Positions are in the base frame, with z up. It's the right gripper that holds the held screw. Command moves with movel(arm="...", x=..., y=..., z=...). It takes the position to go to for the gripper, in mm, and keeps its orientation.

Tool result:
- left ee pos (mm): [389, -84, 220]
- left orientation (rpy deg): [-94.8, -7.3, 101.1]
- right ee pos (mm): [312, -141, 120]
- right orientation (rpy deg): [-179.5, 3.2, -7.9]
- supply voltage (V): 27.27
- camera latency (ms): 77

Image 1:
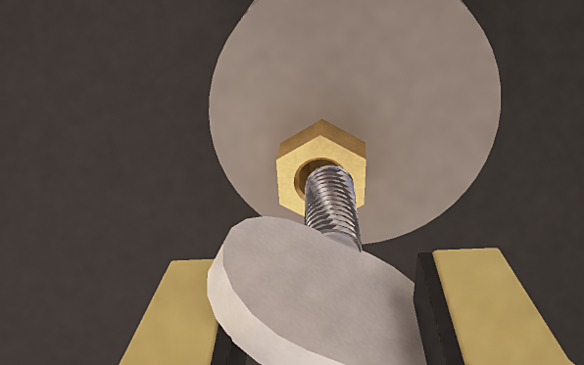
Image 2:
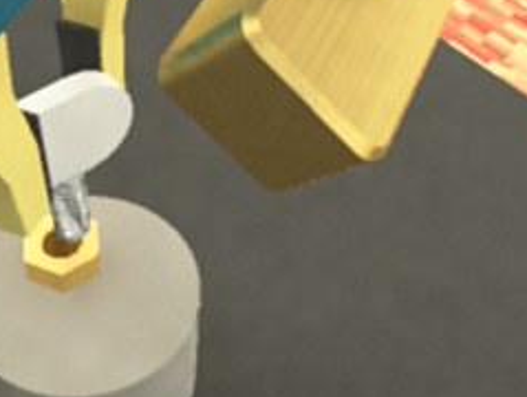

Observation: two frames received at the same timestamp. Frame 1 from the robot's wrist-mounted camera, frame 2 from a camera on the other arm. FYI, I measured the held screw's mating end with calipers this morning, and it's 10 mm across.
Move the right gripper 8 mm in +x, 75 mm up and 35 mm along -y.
movel(arm="right", x=320, y=-176, z=195)
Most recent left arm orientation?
[-94.8, -7.3, 101.1]
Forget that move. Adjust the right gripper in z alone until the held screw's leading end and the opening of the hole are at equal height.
movel(arm="right", x=312, y=-141, z=108)
